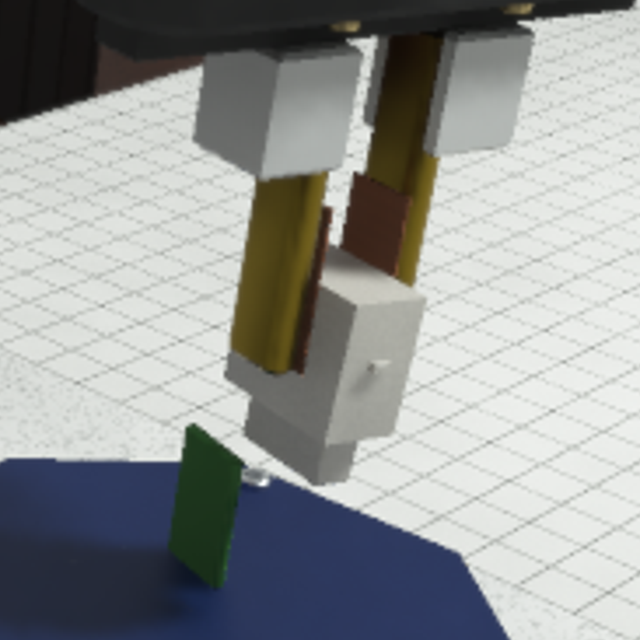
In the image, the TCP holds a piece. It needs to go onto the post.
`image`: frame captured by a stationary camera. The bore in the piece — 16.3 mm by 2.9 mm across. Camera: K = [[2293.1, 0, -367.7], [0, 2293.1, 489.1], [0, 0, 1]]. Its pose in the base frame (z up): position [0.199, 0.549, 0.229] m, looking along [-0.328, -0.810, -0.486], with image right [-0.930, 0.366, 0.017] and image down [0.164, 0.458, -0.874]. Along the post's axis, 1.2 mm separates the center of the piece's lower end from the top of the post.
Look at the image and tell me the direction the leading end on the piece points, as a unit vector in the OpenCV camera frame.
[-0.07, 0.89, 0.46]
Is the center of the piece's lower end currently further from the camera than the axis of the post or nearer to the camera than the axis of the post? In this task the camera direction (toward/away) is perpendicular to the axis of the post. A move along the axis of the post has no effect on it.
nearer
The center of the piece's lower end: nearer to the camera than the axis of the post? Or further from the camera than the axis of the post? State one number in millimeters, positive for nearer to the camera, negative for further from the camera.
4.3
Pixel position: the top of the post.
x=215, y=441
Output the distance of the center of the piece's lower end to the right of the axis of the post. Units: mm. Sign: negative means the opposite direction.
13.9
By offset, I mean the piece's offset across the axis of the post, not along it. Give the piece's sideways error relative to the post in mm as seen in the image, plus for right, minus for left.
+13.9 mm
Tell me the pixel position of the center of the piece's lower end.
x=294, y=458
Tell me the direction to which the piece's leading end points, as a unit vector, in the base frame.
[0.06, 0.01, -1.00]
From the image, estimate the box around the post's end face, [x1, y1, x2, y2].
[190, 423, 240, 459]
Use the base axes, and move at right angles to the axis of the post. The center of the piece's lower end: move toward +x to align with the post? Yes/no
yes
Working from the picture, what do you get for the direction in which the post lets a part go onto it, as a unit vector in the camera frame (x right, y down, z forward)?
[-0.02, 0.87, 0.49]
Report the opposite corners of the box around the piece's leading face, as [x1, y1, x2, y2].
[240, 430, 349, 487]
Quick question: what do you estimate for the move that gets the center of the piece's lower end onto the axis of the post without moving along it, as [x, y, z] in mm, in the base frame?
[8.1, -12.1, 0.0]
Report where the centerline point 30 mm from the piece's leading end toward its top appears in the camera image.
x=330, y=301
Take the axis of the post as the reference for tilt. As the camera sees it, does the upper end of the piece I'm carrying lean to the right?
Yes
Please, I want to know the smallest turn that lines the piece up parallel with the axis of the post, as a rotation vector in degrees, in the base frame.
[-1, 4, 0]
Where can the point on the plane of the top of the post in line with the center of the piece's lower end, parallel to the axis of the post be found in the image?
x=293, y=464
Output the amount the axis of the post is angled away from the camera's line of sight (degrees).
63.3 degrees
